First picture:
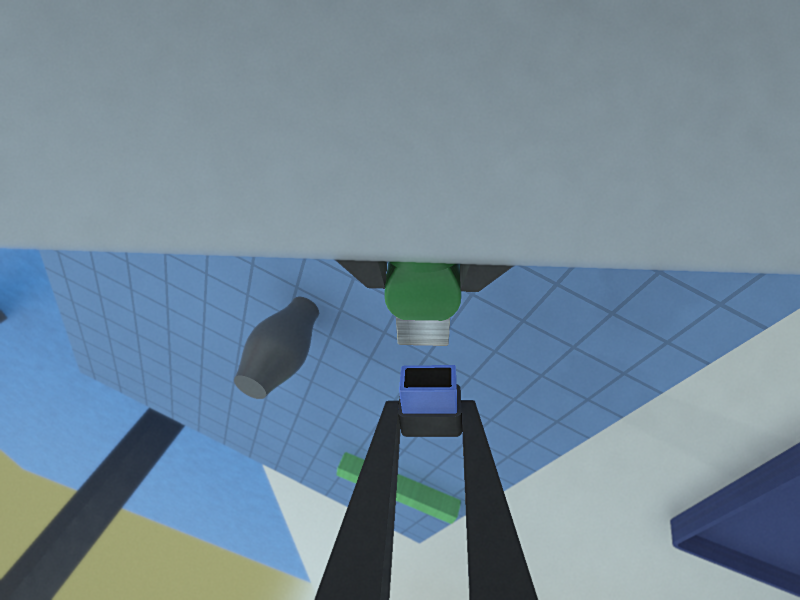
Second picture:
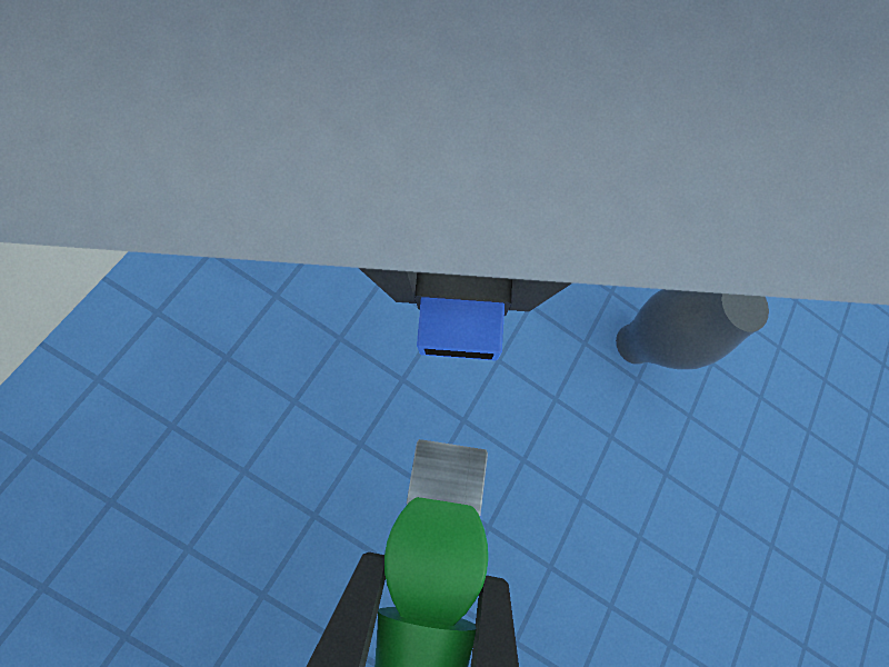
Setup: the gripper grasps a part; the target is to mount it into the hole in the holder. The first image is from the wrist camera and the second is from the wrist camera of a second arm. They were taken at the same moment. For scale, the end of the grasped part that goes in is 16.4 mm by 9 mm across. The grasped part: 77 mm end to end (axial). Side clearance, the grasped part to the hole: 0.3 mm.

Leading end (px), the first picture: (423,335)
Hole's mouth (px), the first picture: (427,377)
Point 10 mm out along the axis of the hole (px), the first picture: (426,357)
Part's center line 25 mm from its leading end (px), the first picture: (423,279)
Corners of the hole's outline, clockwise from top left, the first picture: (405,368), (451,367), (451,387), (403,387)
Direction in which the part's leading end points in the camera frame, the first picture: [0.04, 0.69, 0.72]
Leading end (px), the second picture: (452,446)
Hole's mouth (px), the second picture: (458,354)
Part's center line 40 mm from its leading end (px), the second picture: (424,640)
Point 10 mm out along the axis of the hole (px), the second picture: (455,394)
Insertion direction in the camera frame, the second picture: [0.08, -0.98, 0.20]
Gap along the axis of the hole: 22.3 mm
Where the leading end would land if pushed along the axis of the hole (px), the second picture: (459,352)
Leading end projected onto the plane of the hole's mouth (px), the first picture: (427,381)

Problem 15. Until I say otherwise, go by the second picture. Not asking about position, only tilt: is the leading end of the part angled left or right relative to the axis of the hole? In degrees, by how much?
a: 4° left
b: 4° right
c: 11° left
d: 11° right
b

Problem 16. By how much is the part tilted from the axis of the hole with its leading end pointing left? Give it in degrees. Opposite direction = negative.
-4

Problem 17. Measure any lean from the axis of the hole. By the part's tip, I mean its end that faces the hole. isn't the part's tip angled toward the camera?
no

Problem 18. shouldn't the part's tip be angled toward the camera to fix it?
yes

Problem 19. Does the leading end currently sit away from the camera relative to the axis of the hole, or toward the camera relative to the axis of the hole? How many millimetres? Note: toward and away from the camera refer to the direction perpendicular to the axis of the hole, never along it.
Toward, 2.2 mm

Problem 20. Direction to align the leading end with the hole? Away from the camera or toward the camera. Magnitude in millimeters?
Away, 2.2 mm

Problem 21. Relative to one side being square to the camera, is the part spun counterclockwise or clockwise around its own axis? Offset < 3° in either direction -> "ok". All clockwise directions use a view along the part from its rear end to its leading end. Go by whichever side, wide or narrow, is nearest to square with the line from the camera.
ok

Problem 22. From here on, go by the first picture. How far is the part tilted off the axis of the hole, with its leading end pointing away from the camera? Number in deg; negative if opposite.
+9

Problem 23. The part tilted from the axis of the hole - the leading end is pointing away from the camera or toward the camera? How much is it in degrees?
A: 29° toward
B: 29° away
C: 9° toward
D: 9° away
D
